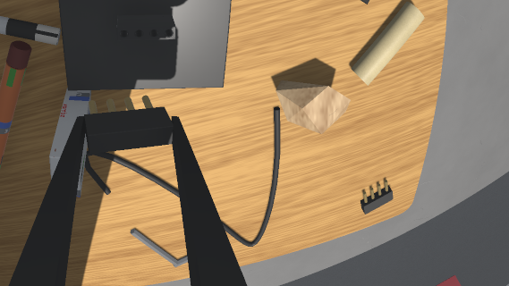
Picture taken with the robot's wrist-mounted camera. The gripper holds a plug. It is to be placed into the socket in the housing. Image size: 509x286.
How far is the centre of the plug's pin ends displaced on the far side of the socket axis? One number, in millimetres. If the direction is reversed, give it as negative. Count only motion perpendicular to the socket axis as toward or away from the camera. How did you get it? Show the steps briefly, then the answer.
Leading end at [118, 100], socket at [146, 33]
Gap along the axis ≈ 46.3 mm
Pushed straight in, it lands at [120, 56]
Its miss has a component of 21.8 px away from the camera
Scale that way ≈ 1.69 px/mm
Offset = 21.8 / 1.69 = 12.9 mm
Answer: 12.9

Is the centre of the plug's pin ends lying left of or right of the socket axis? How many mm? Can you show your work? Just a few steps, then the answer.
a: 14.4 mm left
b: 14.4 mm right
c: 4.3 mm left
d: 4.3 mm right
Leading end at [118, 100], socket at [146, 33]
Gap along the axis ≈ 46.3 mm
Pushed straight in, it lands at [120, 56]
Its miss has a component of 26.7 px left
Scale that way ≈ 1.85 px/mm
Offset = 26.7 / 1.85 = 14.4 mm
Answer: a

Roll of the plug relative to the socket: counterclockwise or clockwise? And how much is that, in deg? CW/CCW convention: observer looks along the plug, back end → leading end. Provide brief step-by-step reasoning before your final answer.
Across its leading end, its midline runs from [88, 103] to [148, 97]
Matched to the socket, that would run from [88, 104] to [148, 97]
So it's rolled about 1° clockwise
Answer: clockwise, 1°
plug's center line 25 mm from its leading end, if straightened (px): [117, 134]
